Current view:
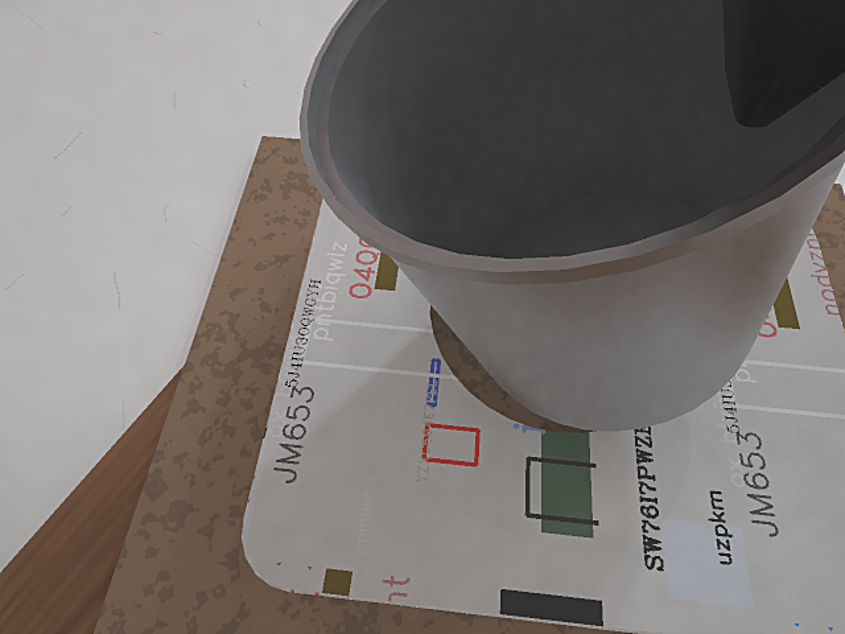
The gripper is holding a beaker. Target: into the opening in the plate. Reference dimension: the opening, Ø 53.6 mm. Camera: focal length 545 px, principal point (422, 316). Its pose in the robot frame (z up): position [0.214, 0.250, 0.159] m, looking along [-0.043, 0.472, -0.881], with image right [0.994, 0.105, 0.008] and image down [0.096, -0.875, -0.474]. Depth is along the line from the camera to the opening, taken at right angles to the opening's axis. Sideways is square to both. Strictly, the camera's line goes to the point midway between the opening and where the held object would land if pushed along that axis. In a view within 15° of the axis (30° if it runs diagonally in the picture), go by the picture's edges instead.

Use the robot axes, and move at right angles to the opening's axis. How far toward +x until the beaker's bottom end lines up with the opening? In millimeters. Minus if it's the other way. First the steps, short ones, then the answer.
Move to the right ≈ -7.0 mm, along [0.91, -0.42, 0.00]
Move further from the camera ≈ 0.8 mm, along [0.42, 0.91, 0.00]
x: -7.0 × 0.91 + 0.8 × 0.42 = -6.0 mm
=> -6.0
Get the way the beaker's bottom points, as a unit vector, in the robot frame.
[0.36, 0.03, -0.93]
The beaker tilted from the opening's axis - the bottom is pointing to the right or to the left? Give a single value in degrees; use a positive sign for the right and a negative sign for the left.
18
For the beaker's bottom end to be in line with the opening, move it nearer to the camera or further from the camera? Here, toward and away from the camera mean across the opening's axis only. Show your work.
Bottom at (602, 298), opening at (556, 308)
Gap along the axis ≈ 11.5 mm
Pushed straight in, it lands at (586, 326)
Its miss has a component of 3.3 px nearer to the camera
Scale that way ≈ 4.09 px/mm
Offset = 3.3 / 4.09 = 0.8 mm
=> further
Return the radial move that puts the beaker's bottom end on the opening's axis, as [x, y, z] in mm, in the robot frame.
[-6.0, 3.6, 0.0]
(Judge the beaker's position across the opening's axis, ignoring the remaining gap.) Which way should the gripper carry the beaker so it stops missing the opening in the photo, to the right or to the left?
It should carry it to the left.
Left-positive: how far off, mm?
-7.0 mm
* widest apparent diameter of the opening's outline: 261 px
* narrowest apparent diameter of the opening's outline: 217 px
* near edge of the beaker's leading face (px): (549, 419)
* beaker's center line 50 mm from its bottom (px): (567, 86)
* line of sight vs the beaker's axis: 29°
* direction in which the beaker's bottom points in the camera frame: [0.35, 0.45, 0.82]
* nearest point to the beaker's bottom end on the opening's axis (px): (570, 279)
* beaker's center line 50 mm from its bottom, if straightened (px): (741, 64)
